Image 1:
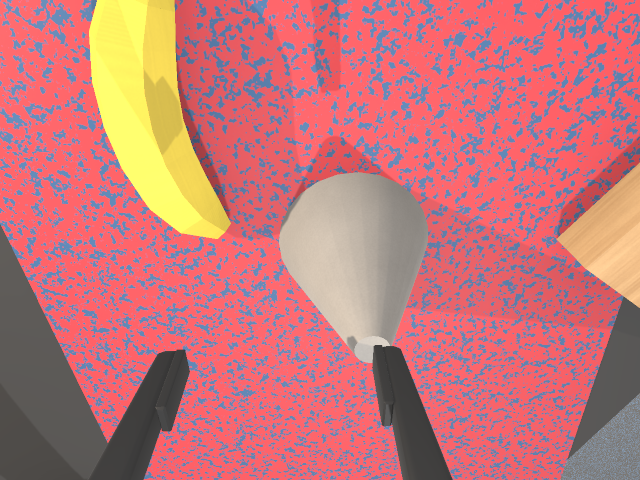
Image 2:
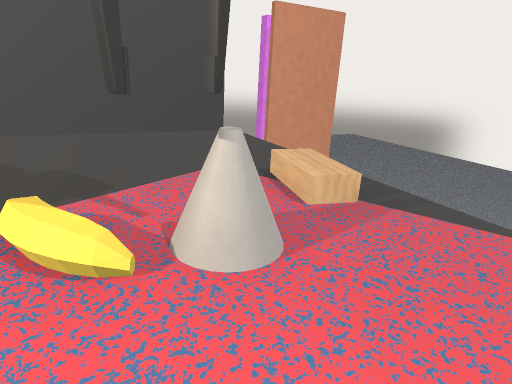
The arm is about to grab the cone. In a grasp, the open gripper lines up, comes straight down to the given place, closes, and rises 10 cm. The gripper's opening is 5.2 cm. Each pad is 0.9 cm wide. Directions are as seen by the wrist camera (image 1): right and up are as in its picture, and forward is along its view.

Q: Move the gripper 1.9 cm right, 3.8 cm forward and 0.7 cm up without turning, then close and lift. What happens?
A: It's held firmly, and lifts cleanly.
